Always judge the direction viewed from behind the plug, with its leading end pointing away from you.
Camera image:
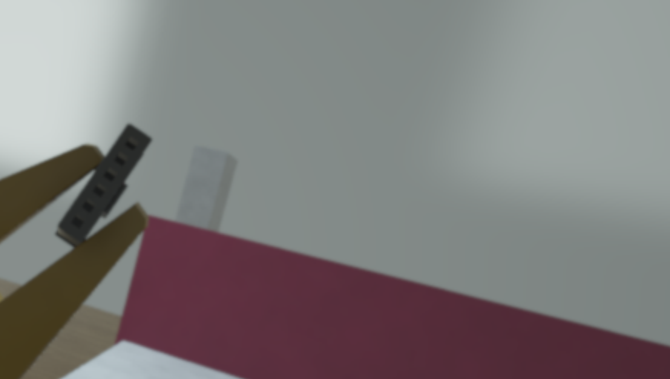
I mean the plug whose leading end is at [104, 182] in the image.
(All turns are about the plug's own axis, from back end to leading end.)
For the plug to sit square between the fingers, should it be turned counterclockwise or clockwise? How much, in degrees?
counterclockwise, 19°
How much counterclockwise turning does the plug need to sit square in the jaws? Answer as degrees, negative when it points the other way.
19
